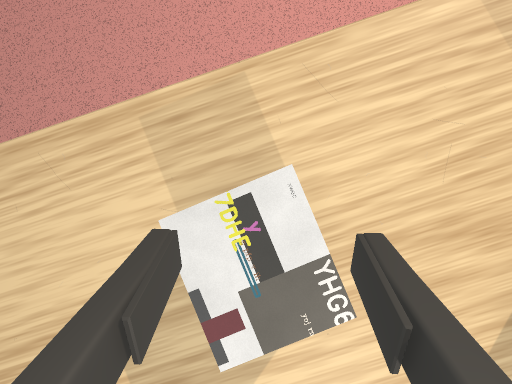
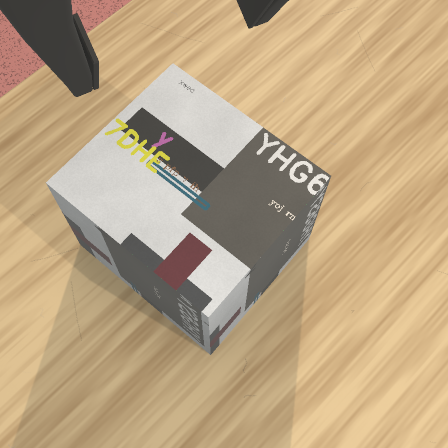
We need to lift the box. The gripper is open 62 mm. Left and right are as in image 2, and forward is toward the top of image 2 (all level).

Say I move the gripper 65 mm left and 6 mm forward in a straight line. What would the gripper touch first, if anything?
Nothing
